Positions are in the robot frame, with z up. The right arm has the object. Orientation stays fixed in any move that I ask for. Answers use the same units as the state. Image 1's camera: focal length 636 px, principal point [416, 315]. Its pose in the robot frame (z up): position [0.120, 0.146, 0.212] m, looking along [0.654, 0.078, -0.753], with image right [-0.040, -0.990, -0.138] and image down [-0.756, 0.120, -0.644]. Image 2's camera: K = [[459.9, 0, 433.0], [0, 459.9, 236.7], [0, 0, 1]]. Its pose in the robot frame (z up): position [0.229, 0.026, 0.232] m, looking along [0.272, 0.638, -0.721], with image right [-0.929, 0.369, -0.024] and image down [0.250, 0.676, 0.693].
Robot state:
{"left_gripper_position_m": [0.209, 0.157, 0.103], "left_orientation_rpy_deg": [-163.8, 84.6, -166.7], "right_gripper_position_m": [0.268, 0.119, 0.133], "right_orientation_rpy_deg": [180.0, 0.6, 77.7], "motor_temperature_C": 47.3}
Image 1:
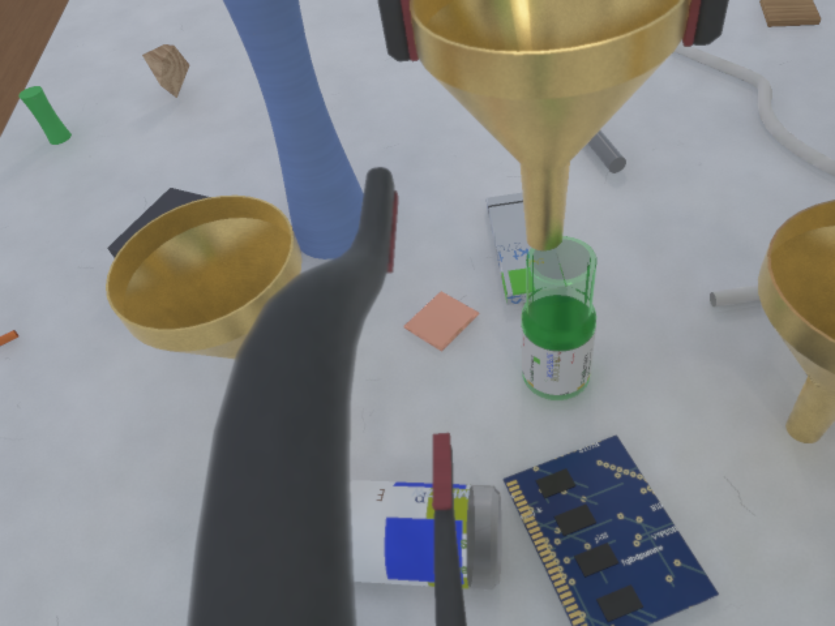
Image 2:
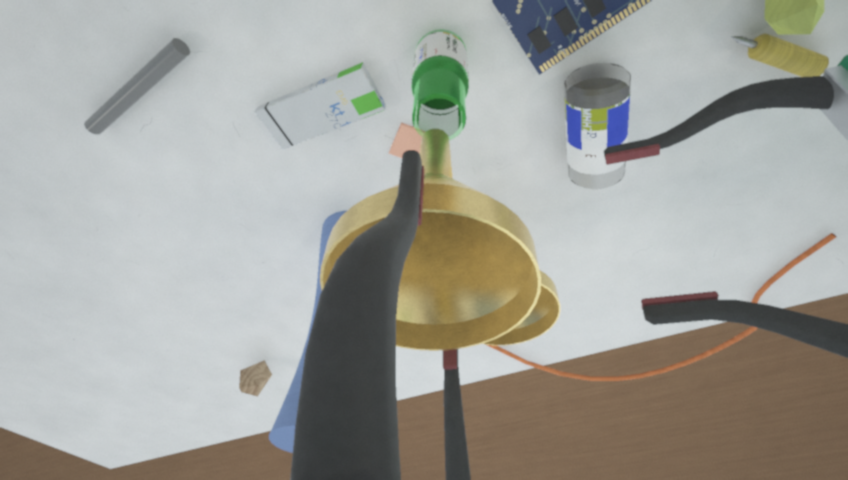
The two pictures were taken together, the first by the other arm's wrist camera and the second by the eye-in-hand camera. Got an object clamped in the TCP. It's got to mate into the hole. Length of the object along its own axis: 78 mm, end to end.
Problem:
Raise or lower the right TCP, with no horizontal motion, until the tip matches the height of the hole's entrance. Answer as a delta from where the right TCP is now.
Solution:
[0.000, 0.000, -0.007]
